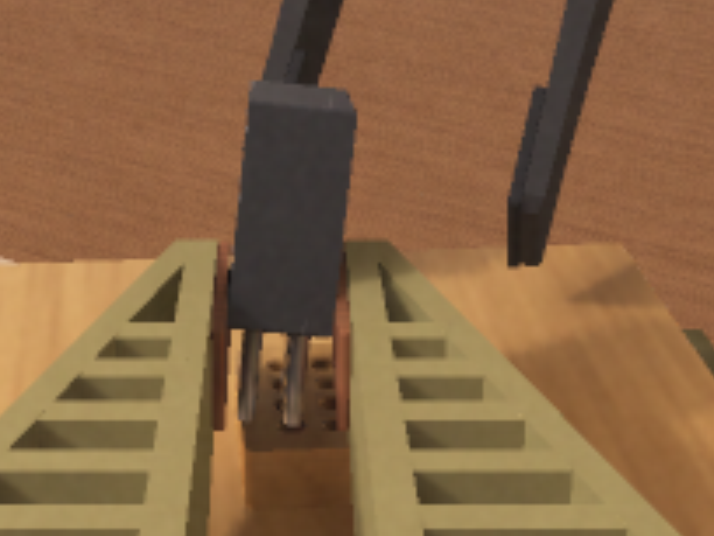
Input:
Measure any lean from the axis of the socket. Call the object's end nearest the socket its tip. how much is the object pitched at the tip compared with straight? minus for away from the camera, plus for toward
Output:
+11°
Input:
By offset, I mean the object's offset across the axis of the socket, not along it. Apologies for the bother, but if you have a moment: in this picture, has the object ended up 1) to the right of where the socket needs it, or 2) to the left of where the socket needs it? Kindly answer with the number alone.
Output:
2
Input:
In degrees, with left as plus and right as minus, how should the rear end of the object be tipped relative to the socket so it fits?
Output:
+6°
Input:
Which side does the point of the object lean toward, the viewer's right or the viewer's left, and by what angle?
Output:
The viewer's left, 6°
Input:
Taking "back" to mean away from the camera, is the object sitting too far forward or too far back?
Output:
too far forward
